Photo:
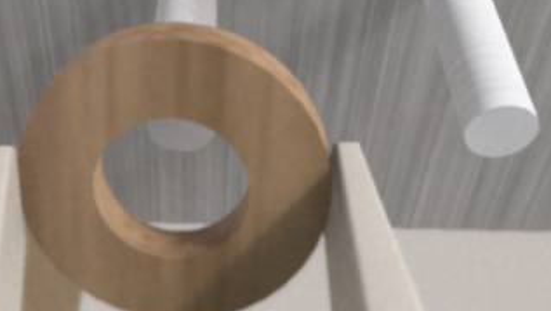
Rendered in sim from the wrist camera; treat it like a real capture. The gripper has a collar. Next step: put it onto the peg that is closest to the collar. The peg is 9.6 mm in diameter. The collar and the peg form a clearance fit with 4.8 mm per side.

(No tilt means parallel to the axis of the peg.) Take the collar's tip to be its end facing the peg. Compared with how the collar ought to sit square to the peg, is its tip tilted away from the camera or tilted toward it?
Away from the camera
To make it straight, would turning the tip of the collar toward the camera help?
Yes
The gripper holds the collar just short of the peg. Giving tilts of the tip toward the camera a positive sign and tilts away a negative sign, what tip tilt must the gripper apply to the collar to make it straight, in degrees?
+19°
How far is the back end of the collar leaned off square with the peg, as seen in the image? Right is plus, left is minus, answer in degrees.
-4°
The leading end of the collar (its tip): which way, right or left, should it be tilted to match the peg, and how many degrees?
Left, 4°
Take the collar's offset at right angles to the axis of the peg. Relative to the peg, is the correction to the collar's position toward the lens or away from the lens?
Away from the lens
